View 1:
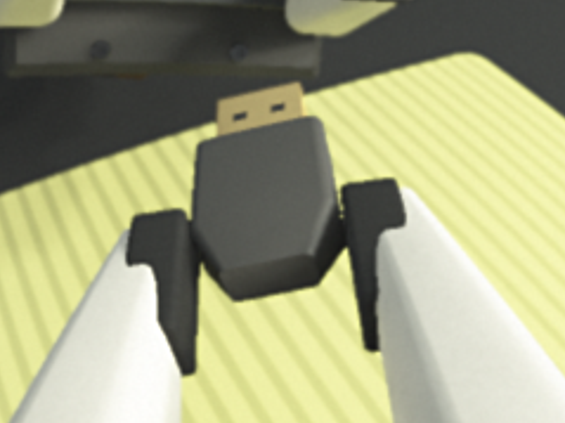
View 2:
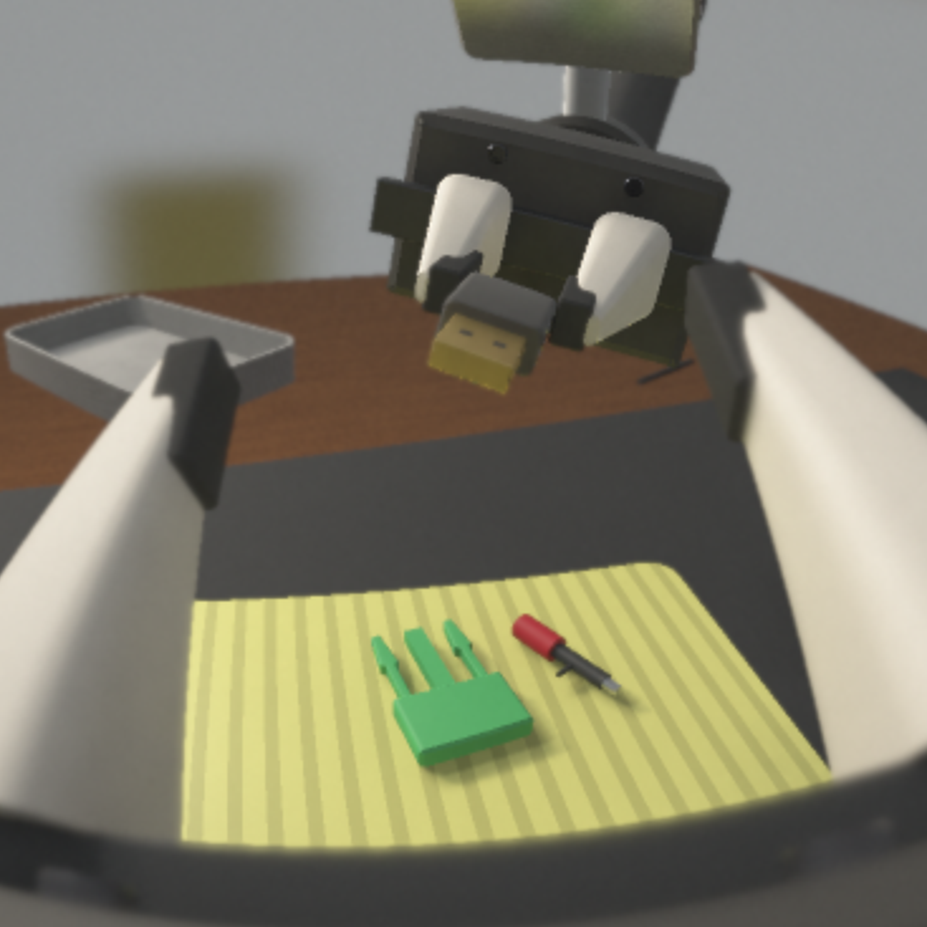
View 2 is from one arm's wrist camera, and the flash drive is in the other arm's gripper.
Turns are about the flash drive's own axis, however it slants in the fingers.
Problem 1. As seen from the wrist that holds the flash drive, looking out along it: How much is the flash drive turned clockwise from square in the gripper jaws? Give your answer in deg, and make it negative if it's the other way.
-5
